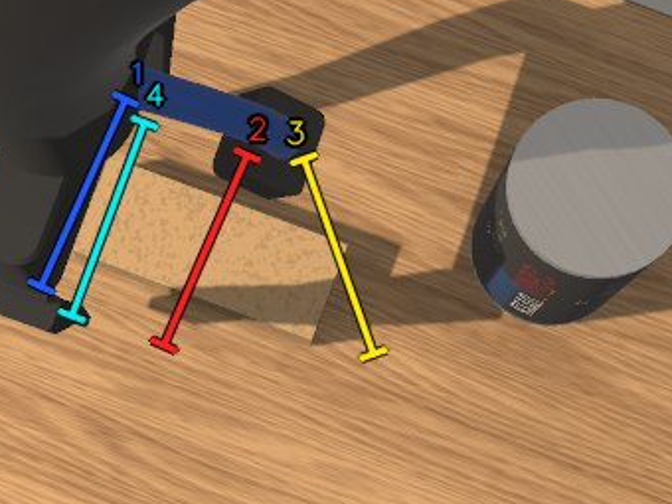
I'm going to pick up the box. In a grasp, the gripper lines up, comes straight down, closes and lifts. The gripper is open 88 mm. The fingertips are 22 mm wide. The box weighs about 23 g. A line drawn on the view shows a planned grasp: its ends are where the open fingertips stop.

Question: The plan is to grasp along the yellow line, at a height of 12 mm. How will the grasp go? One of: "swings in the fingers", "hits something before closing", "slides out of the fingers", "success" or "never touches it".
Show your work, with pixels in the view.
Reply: Open fingertips: [304, 159] and [373, 354]
Way in: clear.
The fingers overlap it by 8 mm from their tips.
They meet a corner or a slope.
That's too steep for friction to hold.
Answer: slides out of the fingers
